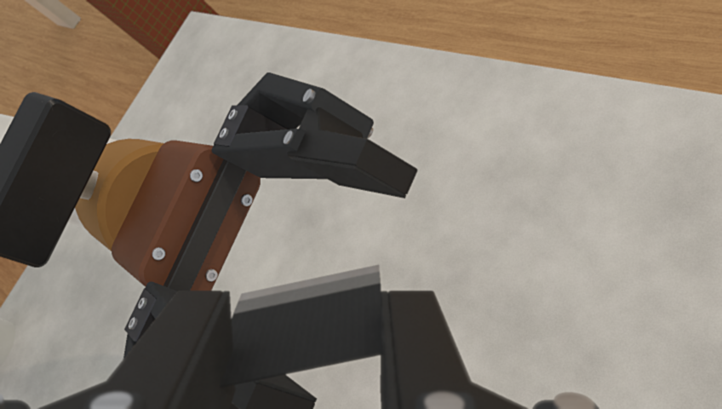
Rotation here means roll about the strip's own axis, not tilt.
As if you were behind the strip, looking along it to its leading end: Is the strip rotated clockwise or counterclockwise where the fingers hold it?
counterclockwise
